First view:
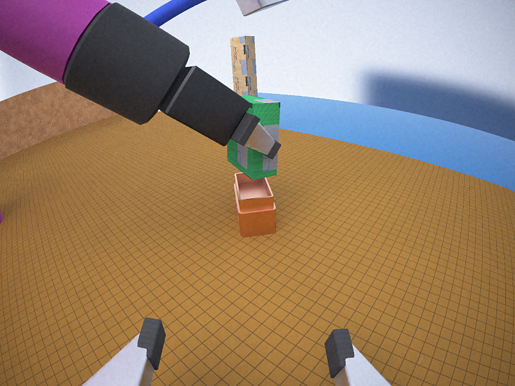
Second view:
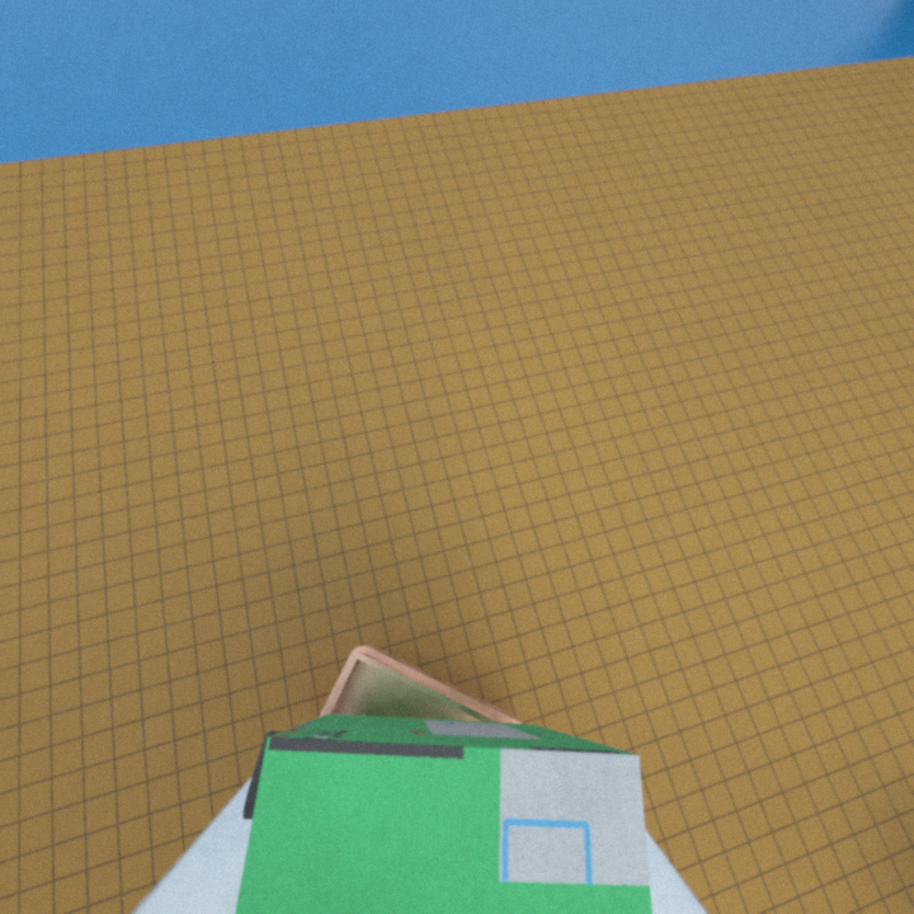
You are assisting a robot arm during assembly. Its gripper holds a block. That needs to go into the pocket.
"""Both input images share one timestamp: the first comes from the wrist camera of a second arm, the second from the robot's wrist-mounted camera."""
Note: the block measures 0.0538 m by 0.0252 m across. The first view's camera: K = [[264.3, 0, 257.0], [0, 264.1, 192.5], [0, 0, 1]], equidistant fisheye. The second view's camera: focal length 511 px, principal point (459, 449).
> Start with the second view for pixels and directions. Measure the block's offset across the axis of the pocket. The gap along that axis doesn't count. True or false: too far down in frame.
True

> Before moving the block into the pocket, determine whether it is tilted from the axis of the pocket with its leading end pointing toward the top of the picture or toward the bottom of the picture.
down

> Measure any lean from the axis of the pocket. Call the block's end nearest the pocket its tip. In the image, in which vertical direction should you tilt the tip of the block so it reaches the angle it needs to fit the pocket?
Up

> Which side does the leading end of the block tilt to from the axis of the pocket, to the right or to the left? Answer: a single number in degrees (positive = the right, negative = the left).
-1.1

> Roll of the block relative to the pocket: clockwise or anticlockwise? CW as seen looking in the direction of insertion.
anticlockwise

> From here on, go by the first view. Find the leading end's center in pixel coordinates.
(250, 167)

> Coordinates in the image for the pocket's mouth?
(252, 183)

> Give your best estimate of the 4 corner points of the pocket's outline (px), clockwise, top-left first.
(236, 173), (261, 170), (271, 195), (240, 199)

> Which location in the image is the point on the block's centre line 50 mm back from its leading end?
(251, 116)

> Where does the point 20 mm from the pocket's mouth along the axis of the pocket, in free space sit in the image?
(251, 165)

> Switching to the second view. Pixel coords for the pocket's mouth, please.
(422, 752)

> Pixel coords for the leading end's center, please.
(429, 775)

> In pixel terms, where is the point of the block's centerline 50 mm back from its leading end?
(443, 824)

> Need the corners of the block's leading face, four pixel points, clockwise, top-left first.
(328, 713), (533, 724), (535, 840), (311, 833)

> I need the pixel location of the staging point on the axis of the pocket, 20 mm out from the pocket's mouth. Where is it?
(423, 769)

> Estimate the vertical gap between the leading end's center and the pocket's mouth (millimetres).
19 mm

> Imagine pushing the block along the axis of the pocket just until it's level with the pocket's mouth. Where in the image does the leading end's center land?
(427, 759)

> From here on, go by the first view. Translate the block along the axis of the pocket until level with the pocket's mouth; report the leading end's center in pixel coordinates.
(251, 184)

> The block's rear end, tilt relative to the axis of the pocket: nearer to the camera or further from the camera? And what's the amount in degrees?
further, 1.2°

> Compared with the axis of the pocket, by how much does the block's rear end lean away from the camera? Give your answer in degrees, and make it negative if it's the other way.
1.2

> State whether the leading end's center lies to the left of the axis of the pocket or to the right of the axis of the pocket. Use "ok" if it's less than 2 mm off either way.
ok
